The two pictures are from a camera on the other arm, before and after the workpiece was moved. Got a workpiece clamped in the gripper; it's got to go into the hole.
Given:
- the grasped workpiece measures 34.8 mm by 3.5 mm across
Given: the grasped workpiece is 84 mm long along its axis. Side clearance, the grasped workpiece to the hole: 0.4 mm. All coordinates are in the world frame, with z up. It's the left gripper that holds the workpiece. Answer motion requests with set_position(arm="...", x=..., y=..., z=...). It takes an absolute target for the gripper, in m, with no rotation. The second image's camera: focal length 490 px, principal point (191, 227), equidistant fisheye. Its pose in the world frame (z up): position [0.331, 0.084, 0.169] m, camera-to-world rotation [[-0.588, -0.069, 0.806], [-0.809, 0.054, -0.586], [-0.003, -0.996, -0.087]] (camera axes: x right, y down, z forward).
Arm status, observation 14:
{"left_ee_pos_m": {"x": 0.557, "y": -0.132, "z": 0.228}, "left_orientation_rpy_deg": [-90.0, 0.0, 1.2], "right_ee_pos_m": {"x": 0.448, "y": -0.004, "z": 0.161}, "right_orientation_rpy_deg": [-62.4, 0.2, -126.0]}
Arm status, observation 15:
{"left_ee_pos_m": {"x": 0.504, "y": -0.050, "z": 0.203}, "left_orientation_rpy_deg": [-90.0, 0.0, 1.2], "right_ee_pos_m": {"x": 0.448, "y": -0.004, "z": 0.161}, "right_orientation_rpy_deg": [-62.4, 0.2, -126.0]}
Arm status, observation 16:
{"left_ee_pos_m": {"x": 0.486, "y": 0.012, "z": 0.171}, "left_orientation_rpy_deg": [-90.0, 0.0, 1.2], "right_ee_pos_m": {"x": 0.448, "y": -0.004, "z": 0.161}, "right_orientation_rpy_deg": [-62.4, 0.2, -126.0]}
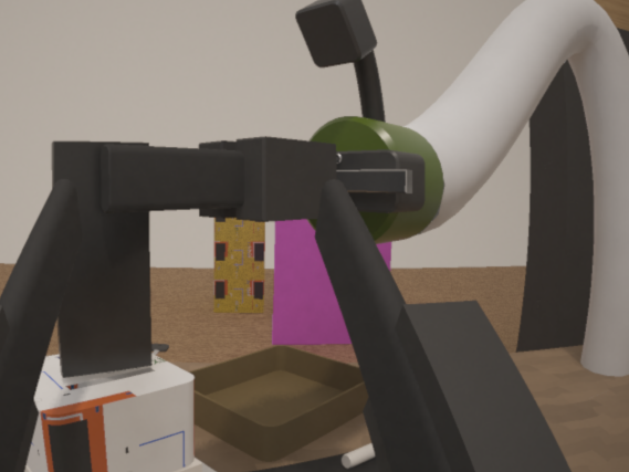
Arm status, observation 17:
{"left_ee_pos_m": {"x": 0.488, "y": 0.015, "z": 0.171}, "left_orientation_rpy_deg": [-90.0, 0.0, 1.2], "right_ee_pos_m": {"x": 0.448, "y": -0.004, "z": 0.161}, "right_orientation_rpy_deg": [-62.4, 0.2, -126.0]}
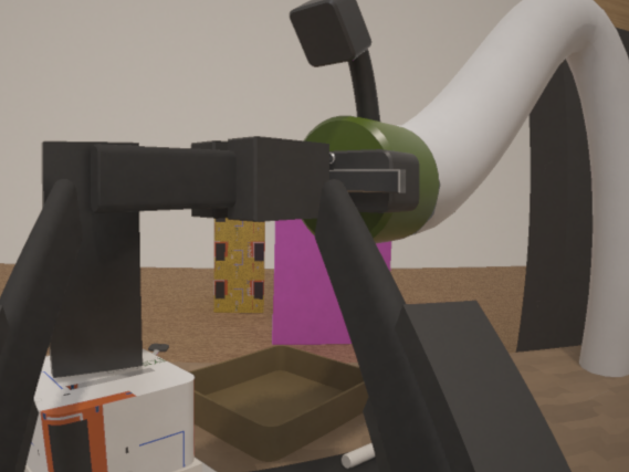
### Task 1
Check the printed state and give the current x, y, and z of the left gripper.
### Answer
{"x": 0.488, "y": 0.015, "z": 0.171}
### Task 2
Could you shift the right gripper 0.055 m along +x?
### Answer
set_position(arm="right", x=0.503, y=-0.004, z=0.161)
